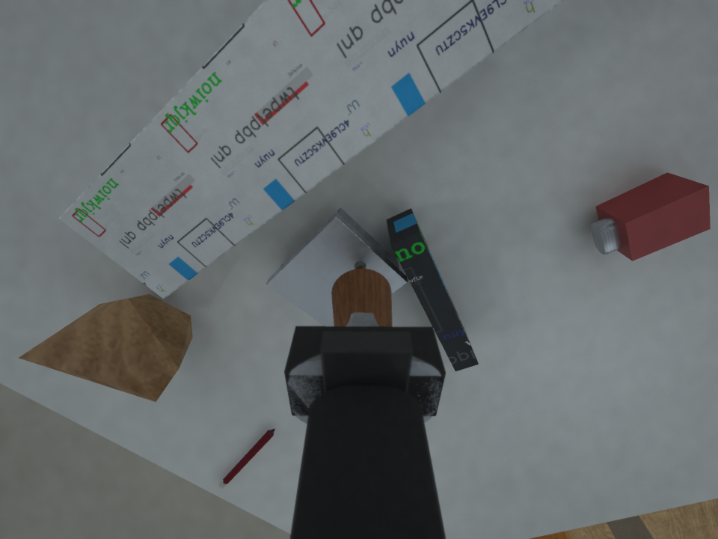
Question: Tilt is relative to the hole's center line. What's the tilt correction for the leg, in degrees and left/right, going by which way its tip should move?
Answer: 2° right
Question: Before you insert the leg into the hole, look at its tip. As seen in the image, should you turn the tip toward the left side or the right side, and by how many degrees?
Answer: The right side, 2 degrees
